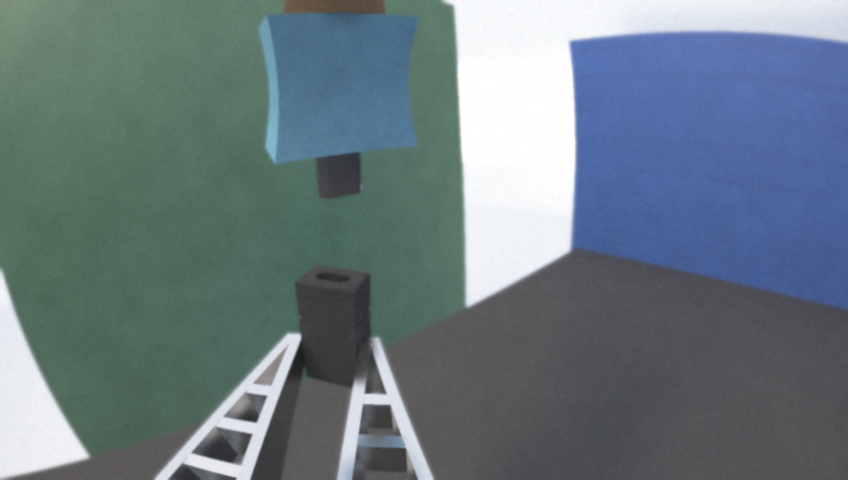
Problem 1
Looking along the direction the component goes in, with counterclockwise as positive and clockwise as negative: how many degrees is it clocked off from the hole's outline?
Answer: 41°
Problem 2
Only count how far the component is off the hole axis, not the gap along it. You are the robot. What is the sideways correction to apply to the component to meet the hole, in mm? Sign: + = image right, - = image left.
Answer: -1.4 mm
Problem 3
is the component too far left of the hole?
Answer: no
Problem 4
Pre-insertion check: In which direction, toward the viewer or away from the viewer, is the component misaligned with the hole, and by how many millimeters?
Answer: Toward the viewer, 15.8 mm
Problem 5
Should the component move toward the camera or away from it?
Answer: away
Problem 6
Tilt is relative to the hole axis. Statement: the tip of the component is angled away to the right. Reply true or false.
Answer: true
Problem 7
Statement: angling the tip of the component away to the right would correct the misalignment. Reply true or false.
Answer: false
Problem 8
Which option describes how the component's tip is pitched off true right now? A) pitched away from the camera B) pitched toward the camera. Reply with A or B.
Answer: A
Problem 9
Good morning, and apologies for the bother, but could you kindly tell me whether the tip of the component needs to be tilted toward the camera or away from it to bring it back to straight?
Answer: Toward
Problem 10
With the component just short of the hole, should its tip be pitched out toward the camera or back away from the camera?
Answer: Out toward the camera
